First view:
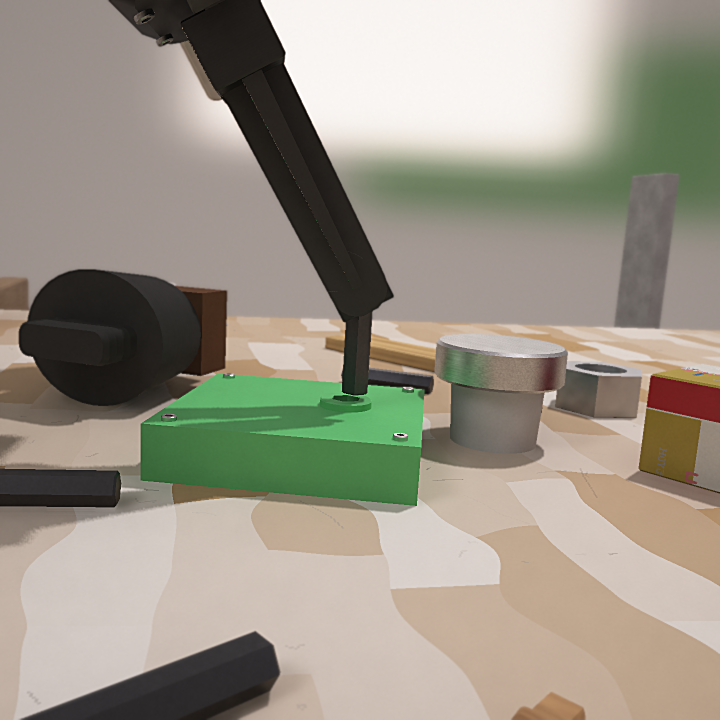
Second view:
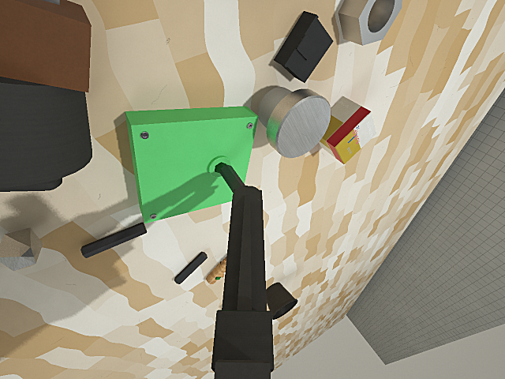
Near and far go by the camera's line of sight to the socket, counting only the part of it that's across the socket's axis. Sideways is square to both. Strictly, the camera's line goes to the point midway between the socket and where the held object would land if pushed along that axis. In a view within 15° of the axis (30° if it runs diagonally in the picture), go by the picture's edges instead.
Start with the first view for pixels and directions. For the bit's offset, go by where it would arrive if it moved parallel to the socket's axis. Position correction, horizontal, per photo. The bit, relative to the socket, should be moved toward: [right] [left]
Left
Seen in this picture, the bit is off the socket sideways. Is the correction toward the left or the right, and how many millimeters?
Toward the left, 2.5 mm
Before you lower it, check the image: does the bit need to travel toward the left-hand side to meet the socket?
Yes
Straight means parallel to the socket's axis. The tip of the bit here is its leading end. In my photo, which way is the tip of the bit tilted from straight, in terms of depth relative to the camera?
Away from the camera
